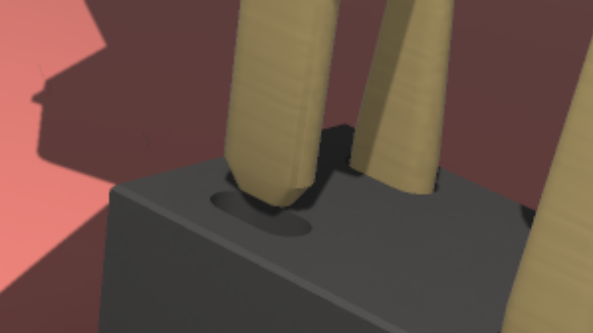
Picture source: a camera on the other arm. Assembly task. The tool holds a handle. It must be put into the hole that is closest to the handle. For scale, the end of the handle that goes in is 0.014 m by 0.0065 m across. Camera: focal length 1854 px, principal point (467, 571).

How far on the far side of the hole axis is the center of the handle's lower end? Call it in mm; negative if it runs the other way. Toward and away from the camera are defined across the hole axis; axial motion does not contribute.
5.6
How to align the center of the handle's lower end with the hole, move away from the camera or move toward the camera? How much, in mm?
Toward, 5.6 mm
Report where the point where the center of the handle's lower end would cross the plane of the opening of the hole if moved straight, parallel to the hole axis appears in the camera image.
(265, 197)
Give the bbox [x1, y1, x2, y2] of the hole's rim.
[210, 190, 312, 236]
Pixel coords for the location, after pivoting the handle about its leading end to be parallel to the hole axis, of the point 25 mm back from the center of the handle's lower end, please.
(289, 14)
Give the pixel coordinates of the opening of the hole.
(261, 213)
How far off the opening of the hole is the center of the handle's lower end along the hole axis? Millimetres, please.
0.6 mm
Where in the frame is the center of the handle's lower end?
(265, 194)
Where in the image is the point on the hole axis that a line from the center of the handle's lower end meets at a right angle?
(261, 209)
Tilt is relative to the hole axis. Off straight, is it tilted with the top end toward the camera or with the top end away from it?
Top toward
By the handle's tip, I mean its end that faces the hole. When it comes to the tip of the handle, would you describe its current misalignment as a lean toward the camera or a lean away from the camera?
Away
